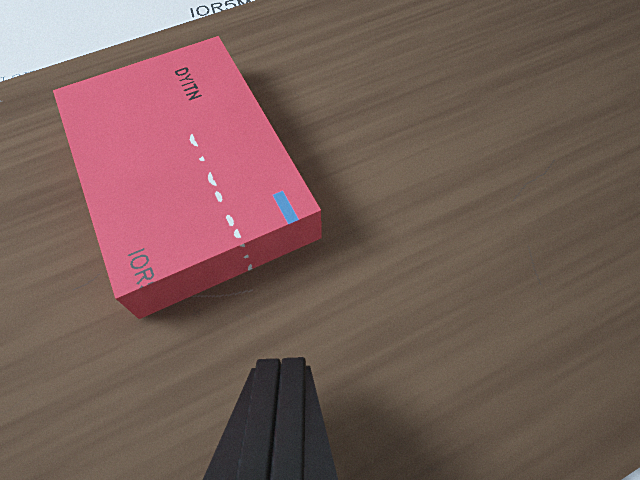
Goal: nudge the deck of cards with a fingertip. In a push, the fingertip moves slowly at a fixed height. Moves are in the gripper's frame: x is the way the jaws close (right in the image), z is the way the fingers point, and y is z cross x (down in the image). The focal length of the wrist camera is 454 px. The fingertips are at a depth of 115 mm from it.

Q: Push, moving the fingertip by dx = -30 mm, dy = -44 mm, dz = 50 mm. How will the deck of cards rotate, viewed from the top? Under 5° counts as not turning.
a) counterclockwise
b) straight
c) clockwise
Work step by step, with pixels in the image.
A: The push goes from (283, 388) to (190, 178).
In the image, it goes mostly up.
The center of mass is at (183, 161). Projected to the push's height, it's at (179, 153).
The push's line passes through the center of mass.
Pushing up, through the center of mass, slides it with almost no turn.
Answer: b

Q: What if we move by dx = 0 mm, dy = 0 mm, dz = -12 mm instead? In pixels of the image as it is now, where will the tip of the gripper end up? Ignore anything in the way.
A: (280, 421)
